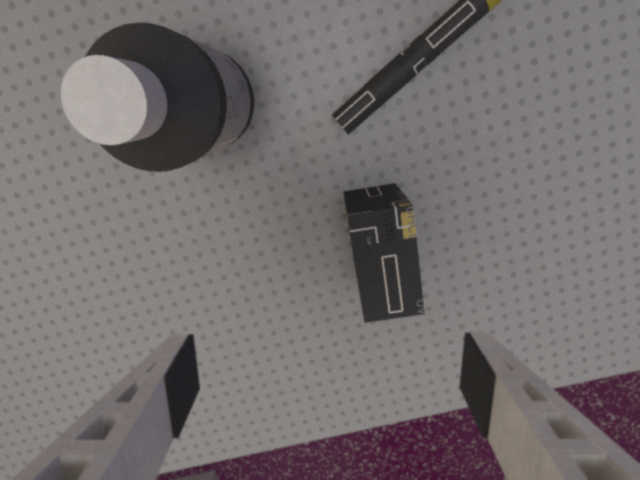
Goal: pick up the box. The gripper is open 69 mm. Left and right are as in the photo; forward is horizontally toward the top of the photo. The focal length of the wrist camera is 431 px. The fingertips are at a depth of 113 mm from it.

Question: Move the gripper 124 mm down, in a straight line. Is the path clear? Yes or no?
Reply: No

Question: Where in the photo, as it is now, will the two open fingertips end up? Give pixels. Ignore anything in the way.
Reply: (263, 227) and (391, 226)

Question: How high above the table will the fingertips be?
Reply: 52 mm

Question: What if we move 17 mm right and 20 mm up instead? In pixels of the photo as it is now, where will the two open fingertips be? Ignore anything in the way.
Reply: (249, 416) and (570, 415)

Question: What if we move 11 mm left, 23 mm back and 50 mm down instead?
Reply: (209, 338) and (387, 337)

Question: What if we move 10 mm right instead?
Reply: (234, 361) and (498, 360)

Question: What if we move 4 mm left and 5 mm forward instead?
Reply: (179, 345) and (446, 343)

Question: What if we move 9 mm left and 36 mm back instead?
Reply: (177, 468) and (417, 467)

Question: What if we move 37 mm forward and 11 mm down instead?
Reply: (197, 215) and (462, 212)

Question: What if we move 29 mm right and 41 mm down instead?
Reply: (311, 295) and (509, 293)

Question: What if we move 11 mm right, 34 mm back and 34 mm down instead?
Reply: (262, 388) and (453, 387)
